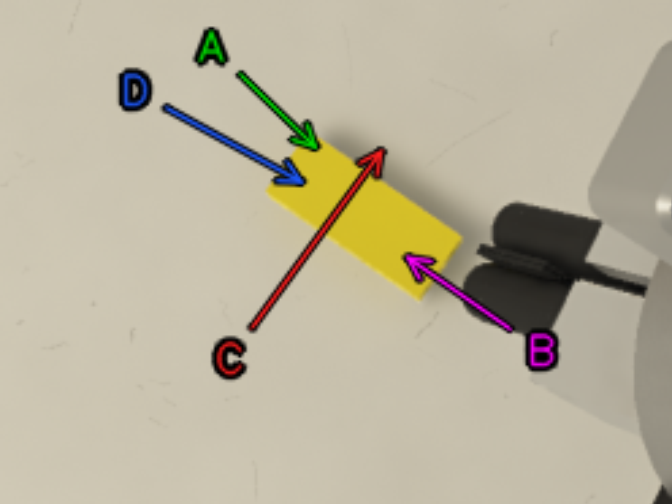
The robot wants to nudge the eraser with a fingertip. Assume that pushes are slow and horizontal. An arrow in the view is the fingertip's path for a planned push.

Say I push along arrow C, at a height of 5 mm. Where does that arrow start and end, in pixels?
From (252, 327) to (381, 151)

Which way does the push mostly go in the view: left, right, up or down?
up

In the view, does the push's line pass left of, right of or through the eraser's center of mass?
Left of it

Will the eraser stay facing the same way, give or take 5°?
No.
